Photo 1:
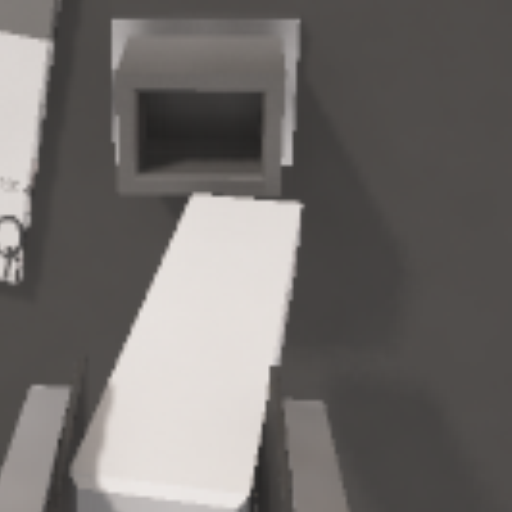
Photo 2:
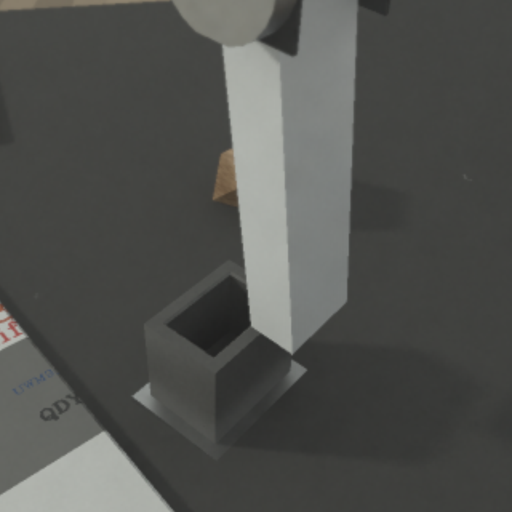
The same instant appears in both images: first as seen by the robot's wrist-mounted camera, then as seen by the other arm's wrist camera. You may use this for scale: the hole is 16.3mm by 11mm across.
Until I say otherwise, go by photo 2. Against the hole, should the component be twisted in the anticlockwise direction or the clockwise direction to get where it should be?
anticlockwise
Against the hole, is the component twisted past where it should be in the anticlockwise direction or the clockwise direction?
clockwise
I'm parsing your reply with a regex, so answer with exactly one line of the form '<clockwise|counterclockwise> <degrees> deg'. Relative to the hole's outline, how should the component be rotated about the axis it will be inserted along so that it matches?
counterclockwise 3 deg
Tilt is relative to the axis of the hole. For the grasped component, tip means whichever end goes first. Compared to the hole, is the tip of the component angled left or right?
Right.
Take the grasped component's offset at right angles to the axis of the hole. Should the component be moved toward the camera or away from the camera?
away from the camera
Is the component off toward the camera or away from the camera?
toward the camera
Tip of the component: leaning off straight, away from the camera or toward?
Away
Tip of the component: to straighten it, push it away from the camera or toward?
Toward
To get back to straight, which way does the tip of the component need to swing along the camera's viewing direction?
Toward the camera
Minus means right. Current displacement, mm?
-13 mm
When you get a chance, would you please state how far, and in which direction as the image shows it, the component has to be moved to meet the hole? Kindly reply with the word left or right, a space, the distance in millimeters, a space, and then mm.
left 13 mm
